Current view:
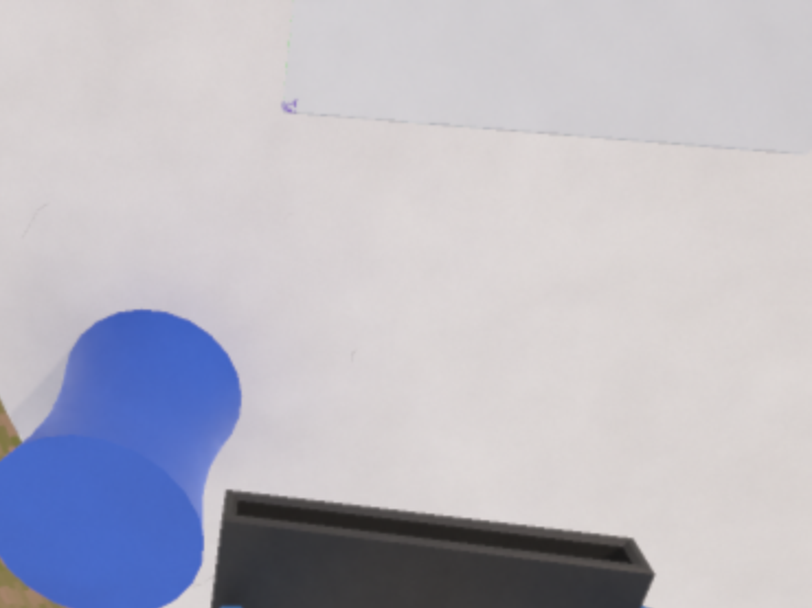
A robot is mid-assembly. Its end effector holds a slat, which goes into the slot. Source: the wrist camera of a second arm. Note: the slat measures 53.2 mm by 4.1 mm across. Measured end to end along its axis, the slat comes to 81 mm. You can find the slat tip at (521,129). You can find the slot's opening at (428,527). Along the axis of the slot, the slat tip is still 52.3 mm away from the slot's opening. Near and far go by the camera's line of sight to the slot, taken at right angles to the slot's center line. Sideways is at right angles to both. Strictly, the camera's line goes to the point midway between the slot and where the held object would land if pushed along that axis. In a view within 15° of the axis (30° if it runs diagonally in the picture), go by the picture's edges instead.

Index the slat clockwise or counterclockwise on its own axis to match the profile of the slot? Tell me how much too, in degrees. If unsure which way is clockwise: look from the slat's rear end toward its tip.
Counterclockwise, 14°

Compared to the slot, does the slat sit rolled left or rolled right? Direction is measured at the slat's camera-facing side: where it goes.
Left

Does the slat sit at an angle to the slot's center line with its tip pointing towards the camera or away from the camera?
Away

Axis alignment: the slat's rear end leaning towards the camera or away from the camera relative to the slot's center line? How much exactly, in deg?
Towards, 3°

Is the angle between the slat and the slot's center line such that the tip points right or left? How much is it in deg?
Right, 1°

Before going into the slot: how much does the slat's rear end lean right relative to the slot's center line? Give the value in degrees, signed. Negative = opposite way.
-1

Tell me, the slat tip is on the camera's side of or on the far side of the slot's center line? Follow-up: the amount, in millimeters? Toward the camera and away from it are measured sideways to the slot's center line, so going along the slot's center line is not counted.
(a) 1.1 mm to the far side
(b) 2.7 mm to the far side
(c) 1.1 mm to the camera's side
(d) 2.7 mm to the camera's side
d

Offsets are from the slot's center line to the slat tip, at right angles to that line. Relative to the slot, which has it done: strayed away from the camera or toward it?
toward
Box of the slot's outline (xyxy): [236, 495, 636, 562]
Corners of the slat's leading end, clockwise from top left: (281,112), (290,107), (801,148), (808,155)
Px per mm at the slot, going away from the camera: 3.3
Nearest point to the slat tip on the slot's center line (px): (533,127)
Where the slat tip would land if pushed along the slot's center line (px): (417,534)
